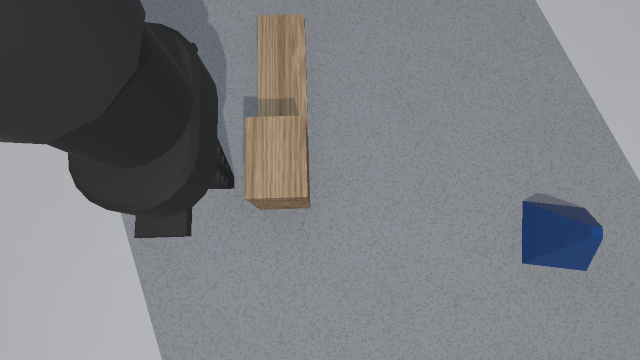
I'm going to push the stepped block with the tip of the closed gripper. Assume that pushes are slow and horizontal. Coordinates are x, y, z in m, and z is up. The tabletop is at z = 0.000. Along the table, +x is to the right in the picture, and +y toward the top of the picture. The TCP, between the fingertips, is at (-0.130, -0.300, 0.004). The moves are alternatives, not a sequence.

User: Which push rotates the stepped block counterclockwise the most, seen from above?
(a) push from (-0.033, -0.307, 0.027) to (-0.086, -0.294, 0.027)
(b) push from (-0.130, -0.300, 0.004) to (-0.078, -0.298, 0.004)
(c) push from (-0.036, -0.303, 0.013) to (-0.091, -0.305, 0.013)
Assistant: (b)

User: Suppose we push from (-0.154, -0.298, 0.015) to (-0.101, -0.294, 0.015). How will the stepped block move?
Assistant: It slides, and turns counterclockwise by about 5° (seen from above).

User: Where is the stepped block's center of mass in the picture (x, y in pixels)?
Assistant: (281, 140)

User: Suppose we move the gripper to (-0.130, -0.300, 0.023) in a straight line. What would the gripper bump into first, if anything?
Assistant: Nothing

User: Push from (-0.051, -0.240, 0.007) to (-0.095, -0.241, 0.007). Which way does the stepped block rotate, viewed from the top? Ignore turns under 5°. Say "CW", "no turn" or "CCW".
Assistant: CCW

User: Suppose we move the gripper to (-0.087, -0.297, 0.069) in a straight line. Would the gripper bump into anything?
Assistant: Yes.

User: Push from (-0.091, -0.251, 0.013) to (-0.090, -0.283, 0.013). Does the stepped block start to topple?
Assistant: No.

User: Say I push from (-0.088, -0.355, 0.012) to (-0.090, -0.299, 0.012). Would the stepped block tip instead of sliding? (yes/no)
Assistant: no

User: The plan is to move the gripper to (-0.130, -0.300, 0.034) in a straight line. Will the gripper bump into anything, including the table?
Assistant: No.

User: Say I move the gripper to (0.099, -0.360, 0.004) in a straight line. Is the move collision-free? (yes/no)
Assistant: no
